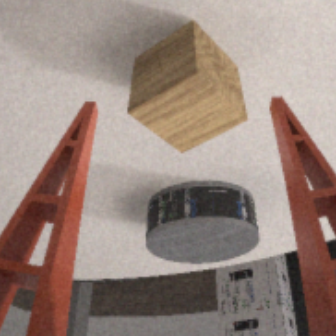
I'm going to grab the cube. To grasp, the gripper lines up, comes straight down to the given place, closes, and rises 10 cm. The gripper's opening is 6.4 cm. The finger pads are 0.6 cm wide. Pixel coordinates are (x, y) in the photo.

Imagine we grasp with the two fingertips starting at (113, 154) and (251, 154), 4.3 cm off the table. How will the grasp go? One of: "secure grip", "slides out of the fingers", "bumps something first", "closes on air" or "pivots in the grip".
closes on air
